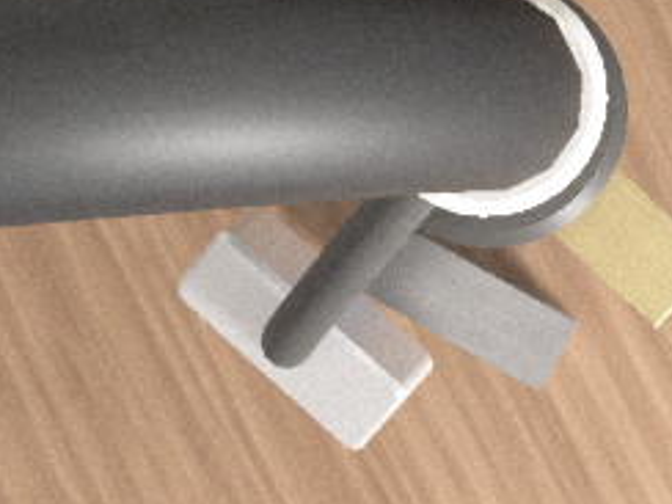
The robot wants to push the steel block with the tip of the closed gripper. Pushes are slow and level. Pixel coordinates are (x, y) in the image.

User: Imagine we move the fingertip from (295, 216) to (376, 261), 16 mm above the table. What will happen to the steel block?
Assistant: It slides along with almost no turn.
